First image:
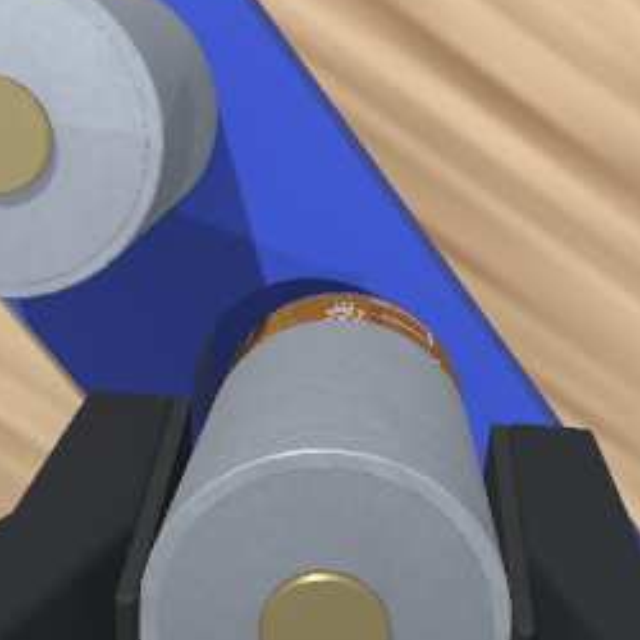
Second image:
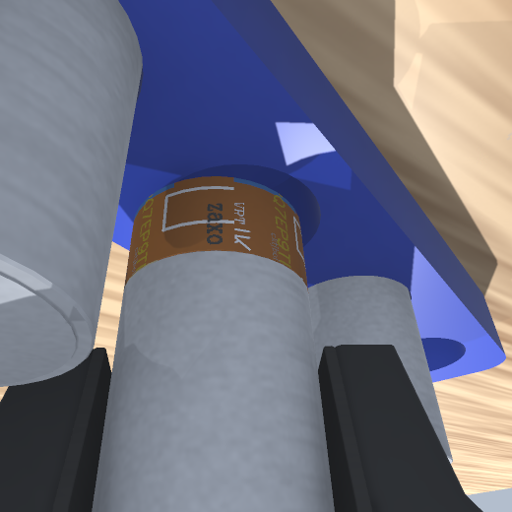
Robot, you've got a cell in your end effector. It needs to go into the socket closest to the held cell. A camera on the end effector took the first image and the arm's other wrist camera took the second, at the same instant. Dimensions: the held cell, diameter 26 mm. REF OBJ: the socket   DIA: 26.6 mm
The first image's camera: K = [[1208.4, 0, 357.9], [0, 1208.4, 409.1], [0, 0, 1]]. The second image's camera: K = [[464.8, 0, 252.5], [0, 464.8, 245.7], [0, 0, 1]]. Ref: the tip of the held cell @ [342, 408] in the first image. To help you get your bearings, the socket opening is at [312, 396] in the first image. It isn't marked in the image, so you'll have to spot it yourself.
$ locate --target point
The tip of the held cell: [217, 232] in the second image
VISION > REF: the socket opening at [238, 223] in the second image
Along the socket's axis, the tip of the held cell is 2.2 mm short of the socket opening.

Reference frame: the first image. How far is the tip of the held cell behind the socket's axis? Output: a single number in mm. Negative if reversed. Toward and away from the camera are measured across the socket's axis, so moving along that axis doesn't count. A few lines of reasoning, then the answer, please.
The first image: tip at [342, 408], socket at [312, 396]
The second image: tip at [217, 232], socket at [238, 223]
Let g be the gap along the axis, d the offset away from the first image's camera, and s the offset to the right in the first image
s ≈ 3.3 mm
In the first image it looks 0.8 mm out along the axis: 0.3 g + 0.95 d - 0.04 s = 0.8
In the second image it looks 1.3 mm out along the axis: 0.79 g - 0.62 d - 0.06 s = 1.3
Solving: g = 2.1 mm, d = 0.3 mm
So: 0.3
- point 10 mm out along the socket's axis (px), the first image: [308, 425]
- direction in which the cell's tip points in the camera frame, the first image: [0.01, -0.30, 0.95]
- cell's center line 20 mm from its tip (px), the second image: [216, 352]
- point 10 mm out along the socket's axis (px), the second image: [239, 276]
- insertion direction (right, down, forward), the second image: [-0.04, -0.82, 0.58]
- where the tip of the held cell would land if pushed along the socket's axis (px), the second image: [218, 221]
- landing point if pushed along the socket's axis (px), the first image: [342, 403]
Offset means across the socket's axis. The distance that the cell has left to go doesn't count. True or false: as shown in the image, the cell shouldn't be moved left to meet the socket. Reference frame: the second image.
True
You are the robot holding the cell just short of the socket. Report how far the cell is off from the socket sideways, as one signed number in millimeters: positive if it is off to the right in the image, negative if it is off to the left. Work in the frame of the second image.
-3.3 mm
